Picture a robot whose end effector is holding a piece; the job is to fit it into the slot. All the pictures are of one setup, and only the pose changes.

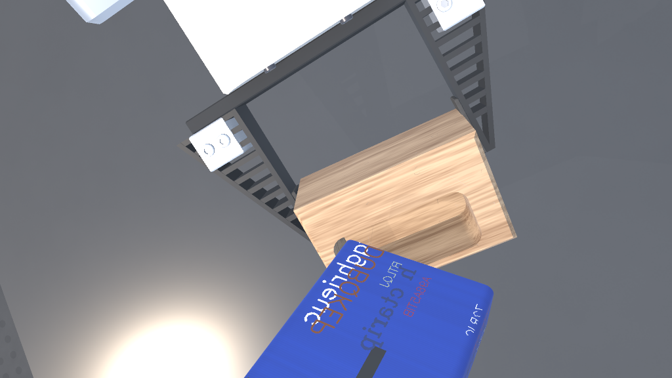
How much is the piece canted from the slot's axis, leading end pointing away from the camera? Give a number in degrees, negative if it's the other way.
-6

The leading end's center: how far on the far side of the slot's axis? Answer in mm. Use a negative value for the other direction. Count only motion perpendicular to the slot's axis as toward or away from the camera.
-3

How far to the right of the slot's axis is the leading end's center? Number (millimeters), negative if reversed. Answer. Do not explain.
0
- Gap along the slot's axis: 31 mm

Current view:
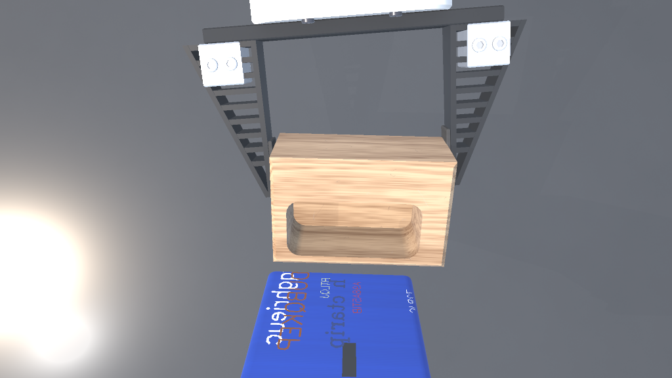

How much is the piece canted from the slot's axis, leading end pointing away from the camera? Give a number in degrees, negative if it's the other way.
0

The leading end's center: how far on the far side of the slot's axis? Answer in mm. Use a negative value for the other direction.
+7

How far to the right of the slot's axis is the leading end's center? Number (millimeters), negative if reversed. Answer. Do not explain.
-5
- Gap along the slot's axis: 35 mm

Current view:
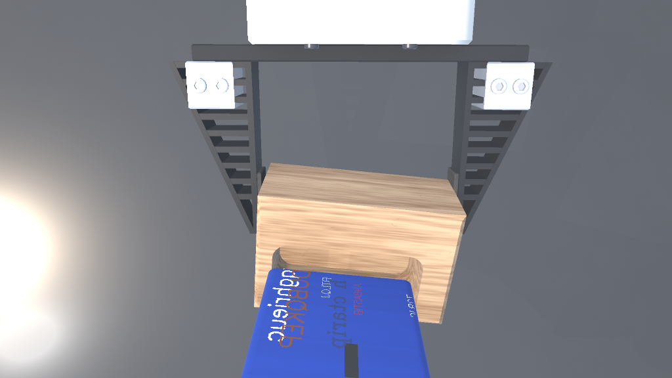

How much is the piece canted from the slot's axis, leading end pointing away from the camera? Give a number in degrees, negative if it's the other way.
0

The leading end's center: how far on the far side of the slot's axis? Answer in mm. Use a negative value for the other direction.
0

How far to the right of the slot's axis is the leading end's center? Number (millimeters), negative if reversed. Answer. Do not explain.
-3
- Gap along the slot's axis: 10 mm

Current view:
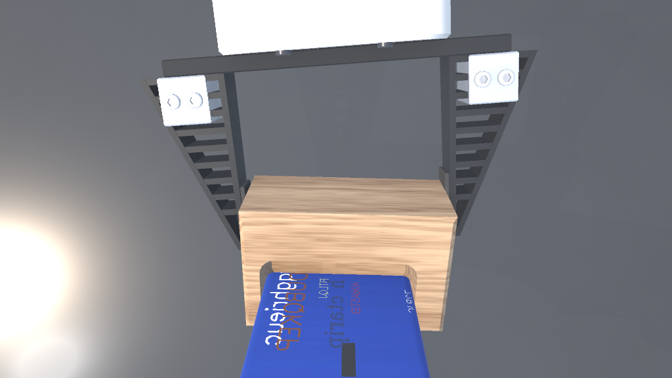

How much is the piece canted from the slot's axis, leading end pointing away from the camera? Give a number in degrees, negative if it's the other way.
0

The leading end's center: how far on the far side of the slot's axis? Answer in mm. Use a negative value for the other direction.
0

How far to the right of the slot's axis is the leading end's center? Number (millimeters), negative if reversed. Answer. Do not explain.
0
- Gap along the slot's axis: 2 mm

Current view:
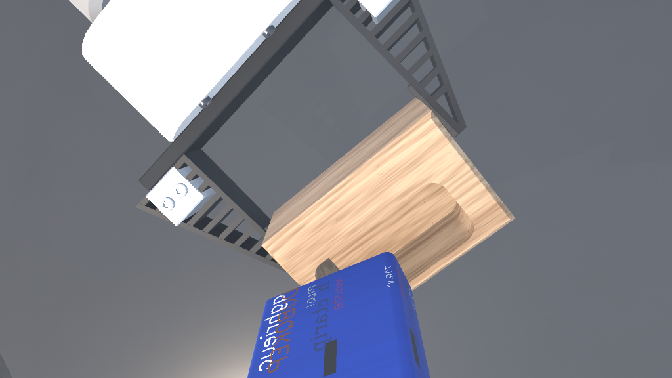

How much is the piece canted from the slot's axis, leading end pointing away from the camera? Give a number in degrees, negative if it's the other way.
-5

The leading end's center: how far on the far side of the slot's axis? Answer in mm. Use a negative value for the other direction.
+14

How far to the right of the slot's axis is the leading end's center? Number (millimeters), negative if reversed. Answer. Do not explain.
-21
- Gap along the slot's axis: 2 mm
